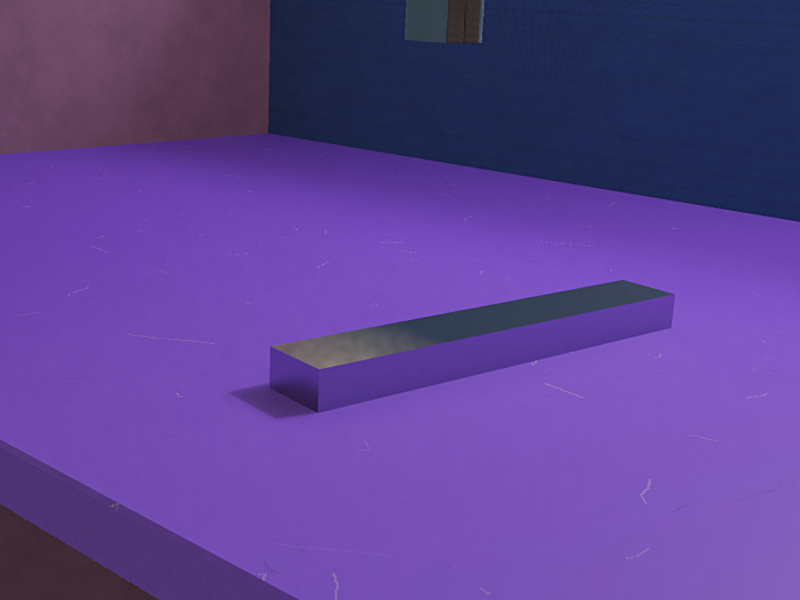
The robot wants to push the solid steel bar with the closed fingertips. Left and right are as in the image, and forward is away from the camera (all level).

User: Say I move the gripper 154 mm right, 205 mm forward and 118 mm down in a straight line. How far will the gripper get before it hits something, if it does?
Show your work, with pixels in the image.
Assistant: Path of the gripper's tip: [443, 41] to [685, 250]
Height above the table: 169 mm to 52 mm
Nothing is in the way.
Answer: All the way
